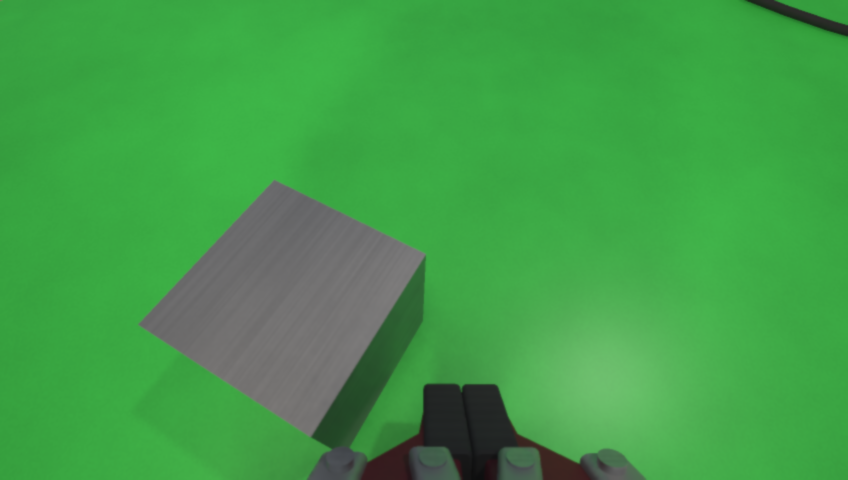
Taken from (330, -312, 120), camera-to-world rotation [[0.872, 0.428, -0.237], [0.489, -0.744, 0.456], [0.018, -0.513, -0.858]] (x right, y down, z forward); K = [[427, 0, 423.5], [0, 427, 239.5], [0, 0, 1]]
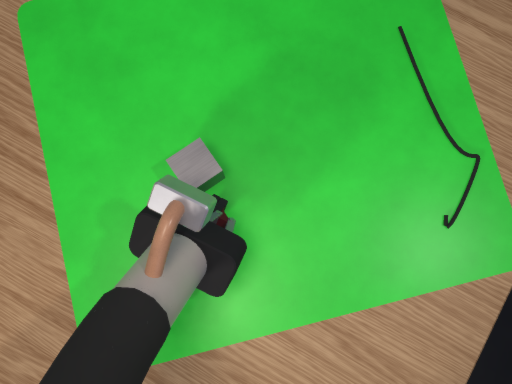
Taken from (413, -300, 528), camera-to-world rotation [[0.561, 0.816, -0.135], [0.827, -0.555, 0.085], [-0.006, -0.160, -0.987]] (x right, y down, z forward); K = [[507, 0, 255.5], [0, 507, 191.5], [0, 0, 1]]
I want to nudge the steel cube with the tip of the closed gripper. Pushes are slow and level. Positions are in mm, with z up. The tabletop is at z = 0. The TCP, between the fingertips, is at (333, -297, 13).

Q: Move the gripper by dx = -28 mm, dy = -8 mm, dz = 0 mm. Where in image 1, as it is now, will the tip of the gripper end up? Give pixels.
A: (338, 400)

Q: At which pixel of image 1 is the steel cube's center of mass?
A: (310, 322)

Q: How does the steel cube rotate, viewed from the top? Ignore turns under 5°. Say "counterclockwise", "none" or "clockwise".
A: clockwise
